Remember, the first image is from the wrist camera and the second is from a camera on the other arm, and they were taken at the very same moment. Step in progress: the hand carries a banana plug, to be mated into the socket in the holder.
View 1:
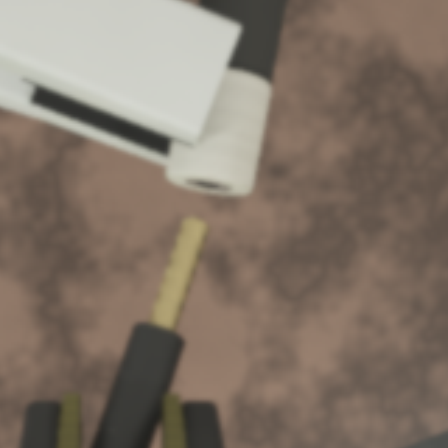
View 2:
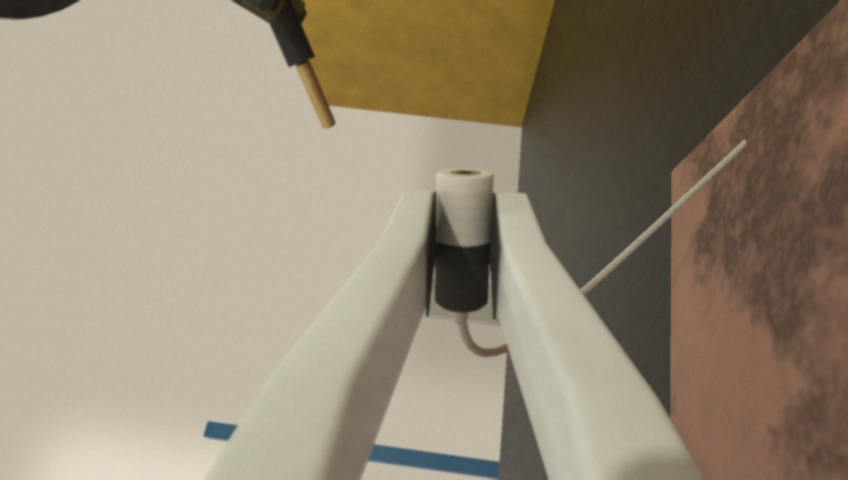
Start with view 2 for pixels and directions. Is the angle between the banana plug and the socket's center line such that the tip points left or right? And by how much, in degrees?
Right, 21°
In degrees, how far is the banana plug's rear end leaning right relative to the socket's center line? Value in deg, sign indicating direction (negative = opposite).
-21
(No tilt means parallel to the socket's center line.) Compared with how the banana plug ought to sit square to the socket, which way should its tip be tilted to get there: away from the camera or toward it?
Toward it
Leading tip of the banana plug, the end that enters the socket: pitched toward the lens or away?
Away
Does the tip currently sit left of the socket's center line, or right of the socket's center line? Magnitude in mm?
Left, 37.1 mm
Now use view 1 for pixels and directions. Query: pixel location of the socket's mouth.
[208, 185]
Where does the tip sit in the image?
[197, 222]
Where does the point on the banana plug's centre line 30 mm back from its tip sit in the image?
[131, 416]
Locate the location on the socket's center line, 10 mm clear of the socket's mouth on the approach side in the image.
[198, 239]
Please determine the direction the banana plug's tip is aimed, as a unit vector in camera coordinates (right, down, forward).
[0.32, -0.88, 0.34]
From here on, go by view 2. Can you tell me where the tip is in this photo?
[329, 126]
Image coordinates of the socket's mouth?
[465, 172]
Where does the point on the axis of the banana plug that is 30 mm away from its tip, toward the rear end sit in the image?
[281, 15]
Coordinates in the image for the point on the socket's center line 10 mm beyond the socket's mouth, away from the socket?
[466, 136]
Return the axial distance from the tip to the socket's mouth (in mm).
12.2 mm
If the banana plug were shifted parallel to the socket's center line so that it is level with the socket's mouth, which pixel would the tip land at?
[331, 171]
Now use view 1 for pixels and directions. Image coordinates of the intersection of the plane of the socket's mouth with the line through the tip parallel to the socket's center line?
[213, 138]
